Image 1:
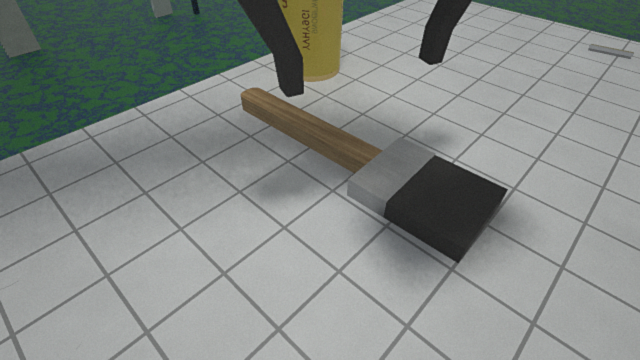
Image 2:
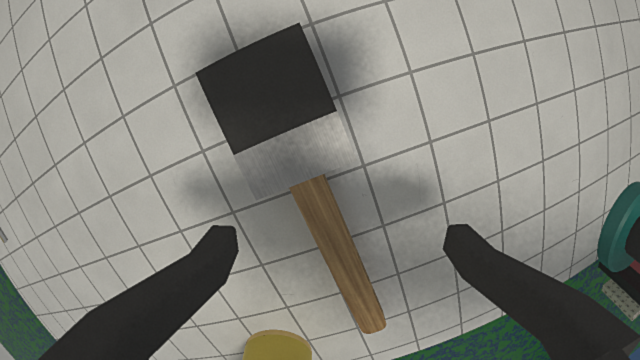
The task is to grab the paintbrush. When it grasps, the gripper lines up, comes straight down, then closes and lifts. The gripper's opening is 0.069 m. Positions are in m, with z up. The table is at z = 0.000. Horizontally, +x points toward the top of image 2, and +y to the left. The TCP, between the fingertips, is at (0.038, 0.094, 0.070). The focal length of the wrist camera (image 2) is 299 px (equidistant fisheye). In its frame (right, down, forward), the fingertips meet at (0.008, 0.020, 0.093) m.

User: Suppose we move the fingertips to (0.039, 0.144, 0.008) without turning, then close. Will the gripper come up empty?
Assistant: Yes

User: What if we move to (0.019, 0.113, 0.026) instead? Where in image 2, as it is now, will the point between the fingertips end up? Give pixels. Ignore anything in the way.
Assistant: (295, 226)

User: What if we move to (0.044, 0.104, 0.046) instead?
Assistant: (315, 194)

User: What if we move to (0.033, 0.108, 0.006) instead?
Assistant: (306, 184)

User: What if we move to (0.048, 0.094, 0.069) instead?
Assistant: (345, 210)
